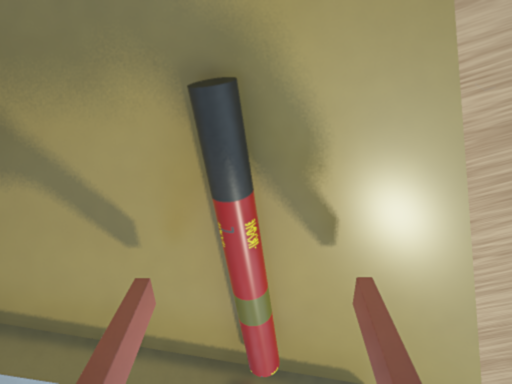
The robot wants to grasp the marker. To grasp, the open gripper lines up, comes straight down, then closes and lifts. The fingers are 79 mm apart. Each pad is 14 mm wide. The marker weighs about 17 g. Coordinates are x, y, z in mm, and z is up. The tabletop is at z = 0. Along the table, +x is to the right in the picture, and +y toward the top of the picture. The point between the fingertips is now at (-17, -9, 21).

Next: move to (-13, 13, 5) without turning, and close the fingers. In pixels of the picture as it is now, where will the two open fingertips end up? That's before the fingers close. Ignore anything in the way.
(167, 222) and (363, 220)

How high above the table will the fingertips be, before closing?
5 mm

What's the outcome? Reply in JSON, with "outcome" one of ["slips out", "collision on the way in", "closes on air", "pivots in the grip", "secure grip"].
{"outcome": "secure grip"}

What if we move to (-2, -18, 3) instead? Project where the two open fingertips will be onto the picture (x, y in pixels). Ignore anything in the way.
(201, 277) and (376, 277)

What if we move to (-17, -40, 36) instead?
(153, 376) and (352, 377)

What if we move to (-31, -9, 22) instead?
(119, 291) and (319, 290)
